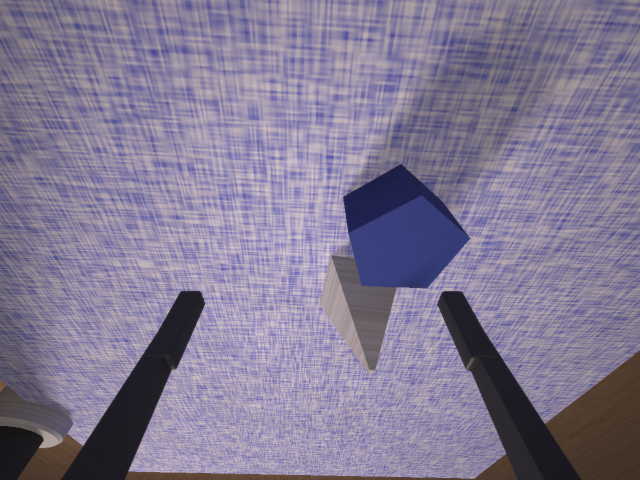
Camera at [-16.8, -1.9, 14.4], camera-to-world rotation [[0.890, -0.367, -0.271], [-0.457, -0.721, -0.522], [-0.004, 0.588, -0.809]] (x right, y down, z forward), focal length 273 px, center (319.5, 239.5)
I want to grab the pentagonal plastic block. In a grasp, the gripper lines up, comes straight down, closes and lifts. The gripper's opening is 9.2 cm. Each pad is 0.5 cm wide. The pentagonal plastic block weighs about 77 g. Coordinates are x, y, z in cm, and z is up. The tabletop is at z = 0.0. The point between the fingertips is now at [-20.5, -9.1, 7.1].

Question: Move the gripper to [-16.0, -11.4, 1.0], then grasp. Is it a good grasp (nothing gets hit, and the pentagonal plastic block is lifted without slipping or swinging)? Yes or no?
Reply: Yes
